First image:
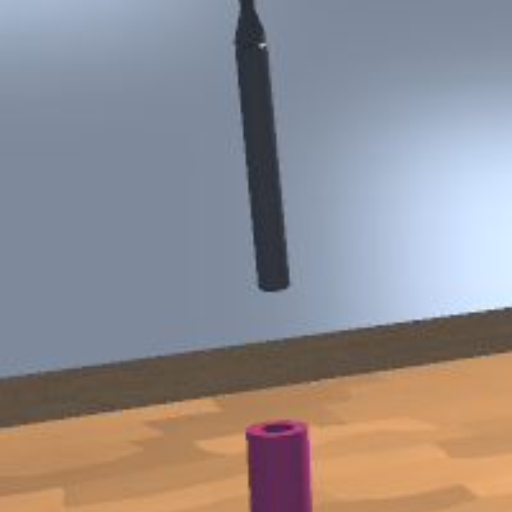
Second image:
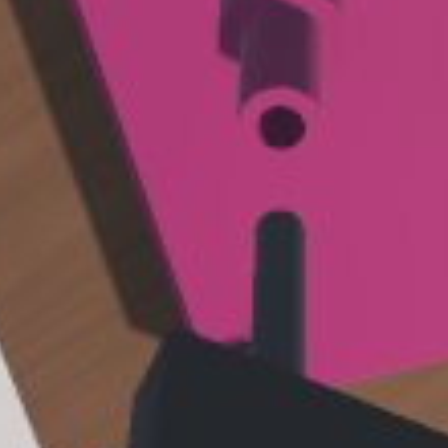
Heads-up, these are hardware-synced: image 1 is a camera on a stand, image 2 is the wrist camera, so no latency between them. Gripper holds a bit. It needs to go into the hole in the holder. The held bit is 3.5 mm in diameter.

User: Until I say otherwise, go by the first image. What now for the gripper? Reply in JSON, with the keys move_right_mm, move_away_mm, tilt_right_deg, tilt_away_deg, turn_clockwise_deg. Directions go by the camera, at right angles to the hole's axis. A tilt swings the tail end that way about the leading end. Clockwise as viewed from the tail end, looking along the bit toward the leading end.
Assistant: {"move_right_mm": -0.5, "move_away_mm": 0.0, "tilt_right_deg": 3, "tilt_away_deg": -1, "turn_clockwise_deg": 0}
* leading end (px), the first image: (274, 289)
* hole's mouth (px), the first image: (277, 428)
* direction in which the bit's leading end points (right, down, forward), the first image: [0.09, 0.99, 0.11]
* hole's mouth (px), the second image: (280, 127)
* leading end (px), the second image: (280, 229)
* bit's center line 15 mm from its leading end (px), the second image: (278, 329)
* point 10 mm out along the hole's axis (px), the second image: (279, 188)
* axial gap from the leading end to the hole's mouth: 15.5 mm
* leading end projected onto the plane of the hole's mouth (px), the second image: (282, 133)
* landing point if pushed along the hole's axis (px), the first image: (281, 427)
